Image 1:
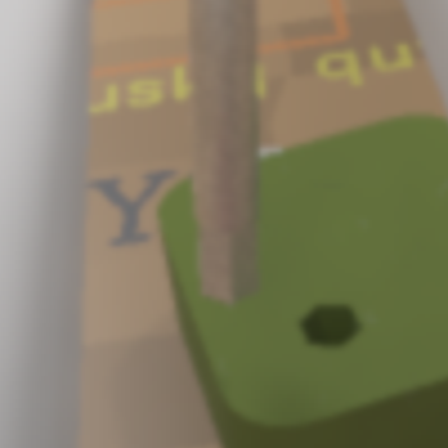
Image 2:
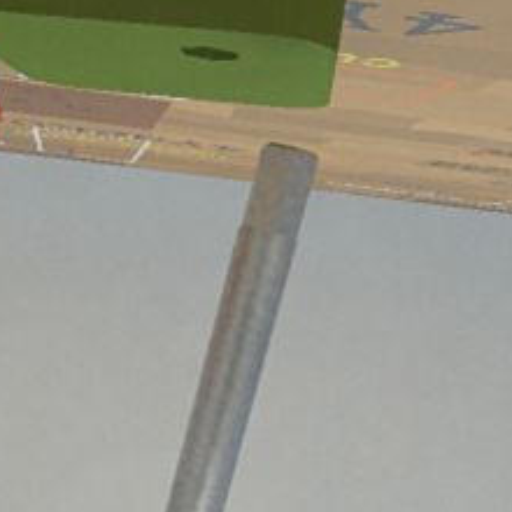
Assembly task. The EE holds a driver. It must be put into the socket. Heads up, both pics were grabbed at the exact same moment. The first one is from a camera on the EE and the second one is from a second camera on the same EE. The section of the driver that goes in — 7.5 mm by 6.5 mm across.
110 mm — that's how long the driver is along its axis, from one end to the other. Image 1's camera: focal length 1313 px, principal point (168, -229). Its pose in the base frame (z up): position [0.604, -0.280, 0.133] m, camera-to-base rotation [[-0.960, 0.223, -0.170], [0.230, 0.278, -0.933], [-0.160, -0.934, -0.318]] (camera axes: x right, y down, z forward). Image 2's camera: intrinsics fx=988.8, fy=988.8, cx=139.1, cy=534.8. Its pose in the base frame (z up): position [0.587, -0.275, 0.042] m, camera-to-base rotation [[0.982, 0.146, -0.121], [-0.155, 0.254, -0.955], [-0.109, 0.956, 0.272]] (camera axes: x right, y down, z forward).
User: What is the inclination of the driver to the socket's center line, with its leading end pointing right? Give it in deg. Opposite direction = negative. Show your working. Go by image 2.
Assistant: Leading end at (291, 148)
30 mm back along its center line: (226, 389)
If it were straight, that would be at (256, 395)
The difference has a component of 29.8 px left
At about 7.75 px/mm, that's 29.8 / 7.75 = 3.8 mm
Its rear end leans asin(3.8 / 30) = 7° that way, so its leading end points right
So: 7
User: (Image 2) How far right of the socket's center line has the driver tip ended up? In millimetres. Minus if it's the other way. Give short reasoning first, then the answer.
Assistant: Leading end at (291, 148), socket at (210, 53)
Gap along the axis ≈ 9.6 mm
Pushed straight in, it lands at (303, 62)
Its miss has a component of 93.3 px right
Scale that way ≈ 8.42 px/mm
Offset = 93.3 / 8.42 = 11.1 mm
So: 11.1
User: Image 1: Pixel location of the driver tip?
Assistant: (229, 285)
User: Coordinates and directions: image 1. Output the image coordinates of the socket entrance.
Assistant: (330, 325)
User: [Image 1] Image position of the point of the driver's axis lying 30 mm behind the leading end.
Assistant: (223, 55)
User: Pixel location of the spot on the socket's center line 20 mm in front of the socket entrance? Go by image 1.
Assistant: (308, 185)
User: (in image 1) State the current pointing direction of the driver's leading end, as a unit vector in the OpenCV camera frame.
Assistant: [0.03, 0.95, 0.30]
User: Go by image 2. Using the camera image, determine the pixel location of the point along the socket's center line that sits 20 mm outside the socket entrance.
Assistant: (189, 228)
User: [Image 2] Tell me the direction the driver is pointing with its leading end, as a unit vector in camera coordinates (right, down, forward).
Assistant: [0.23, -0.93, -0.28]
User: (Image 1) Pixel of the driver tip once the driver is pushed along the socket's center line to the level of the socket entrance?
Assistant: (241, 350)
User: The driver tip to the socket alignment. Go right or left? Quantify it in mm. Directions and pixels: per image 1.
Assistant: Right, 10.9 mm
